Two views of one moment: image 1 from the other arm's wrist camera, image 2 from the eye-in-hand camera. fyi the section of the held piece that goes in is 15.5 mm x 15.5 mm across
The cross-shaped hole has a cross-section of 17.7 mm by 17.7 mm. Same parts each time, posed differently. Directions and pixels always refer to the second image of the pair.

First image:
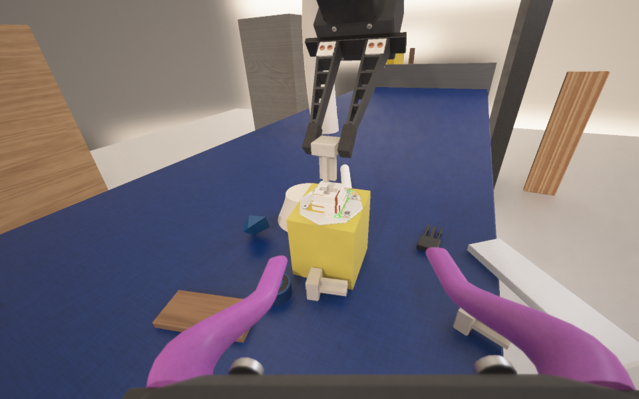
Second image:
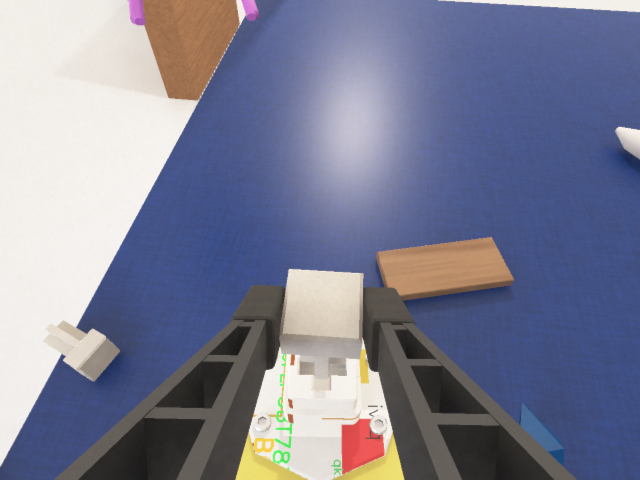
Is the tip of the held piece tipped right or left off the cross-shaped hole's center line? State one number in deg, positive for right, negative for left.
0
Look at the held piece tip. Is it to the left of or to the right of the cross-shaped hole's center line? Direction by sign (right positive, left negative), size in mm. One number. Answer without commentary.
0.1
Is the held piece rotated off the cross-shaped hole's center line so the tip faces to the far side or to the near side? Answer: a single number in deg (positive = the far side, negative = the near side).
6
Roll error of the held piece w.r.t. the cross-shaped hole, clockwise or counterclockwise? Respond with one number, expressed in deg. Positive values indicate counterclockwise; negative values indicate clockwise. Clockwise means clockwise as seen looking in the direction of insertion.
-3
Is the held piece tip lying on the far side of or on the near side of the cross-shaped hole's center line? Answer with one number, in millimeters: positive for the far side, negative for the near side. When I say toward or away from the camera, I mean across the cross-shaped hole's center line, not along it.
-1.8
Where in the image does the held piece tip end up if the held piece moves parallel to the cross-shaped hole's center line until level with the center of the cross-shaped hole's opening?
(322, 370)
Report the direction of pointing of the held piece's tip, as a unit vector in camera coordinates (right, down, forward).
[0.01, 0.62, 0.78]

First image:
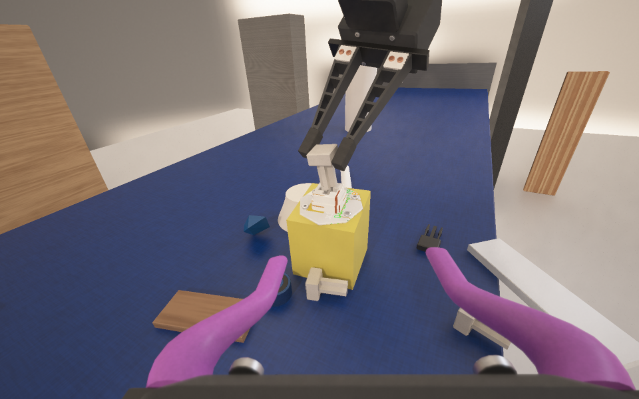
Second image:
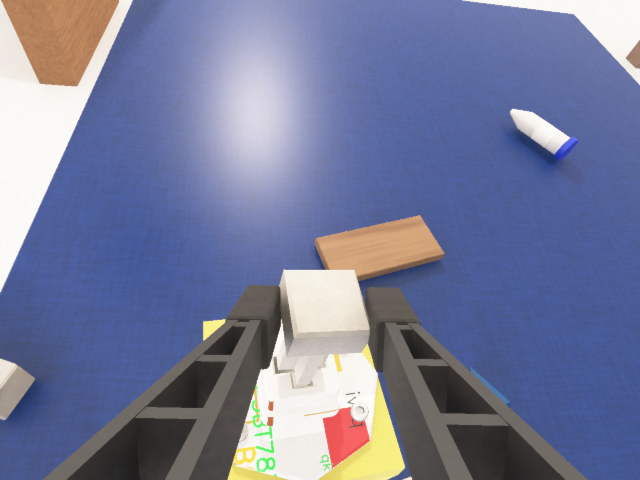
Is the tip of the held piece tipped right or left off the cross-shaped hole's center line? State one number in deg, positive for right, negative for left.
-7
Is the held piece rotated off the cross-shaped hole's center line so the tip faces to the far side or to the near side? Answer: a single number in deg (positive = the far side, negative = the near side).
-1
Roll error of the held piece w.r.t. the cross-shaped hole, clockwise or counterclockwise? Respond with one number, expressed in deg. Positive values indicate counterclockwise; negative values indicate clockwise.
-1
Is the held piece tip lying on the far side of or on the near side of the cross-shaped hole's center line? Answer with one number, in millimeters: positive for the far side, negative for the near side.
-1.8
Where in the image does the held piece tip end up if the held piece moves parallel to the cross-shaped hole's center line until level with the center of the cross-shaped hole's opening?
(299, 366)
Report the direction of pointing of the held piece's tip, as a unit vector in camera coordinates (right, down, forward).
[-0.24, 0.67, 0.71]

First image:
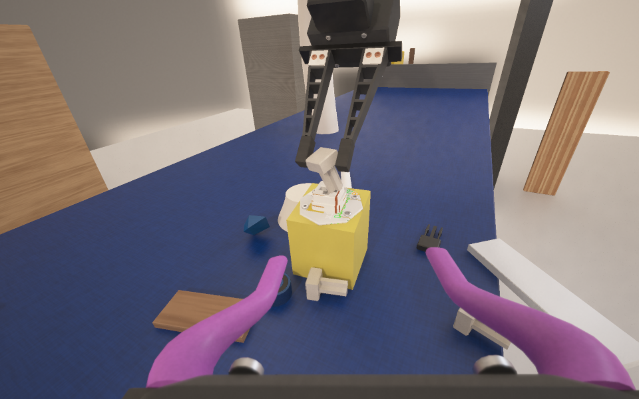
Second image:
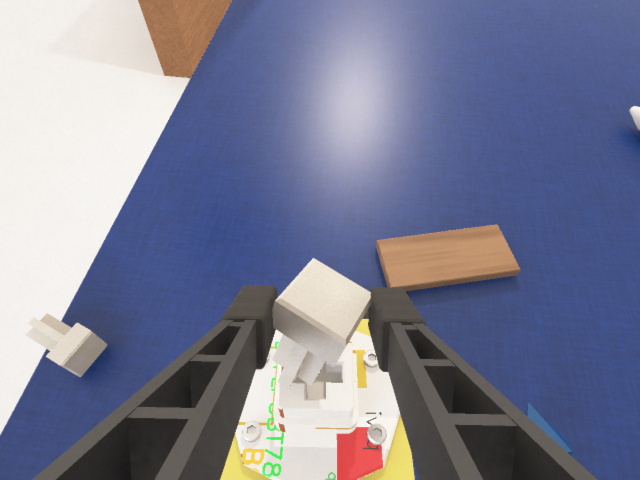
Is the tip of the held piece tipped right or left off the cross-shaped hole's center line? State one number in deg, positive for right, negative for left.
-17
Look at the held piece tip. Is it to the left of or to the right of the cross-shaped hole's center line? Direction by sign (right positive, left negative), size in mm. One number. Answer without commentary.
-7.3
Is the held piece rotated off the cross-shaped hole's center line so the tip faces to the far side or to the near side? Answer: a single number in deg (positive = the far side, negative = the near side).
-6
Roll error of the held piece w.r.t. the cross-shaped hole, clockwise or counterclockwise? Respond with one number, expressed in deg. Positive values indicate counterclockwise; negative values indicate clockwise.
-28
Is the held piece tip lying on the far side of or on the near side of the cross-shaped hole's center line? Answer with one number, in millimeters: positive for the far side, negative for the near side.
0.9
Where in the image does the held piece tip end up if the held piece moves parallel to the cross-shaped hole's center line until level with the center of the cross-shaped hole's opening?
(295, 371)
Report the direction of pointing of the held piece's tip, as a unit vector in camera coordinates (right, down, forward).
[-0.29, 0.72, 0.63]
